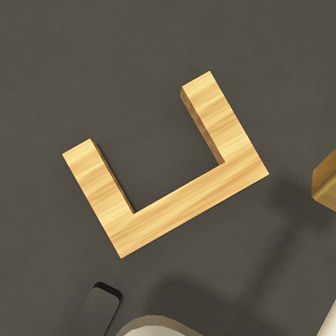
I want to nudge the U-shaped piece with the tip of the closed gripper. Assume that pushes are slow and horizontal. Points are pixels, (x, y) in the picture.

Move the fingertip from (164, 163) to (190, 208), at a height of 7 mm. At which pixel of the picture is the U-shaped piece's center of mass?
(171, 176)

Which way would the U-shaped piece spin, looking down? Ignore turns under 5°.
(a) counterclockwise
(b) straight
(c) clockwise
b
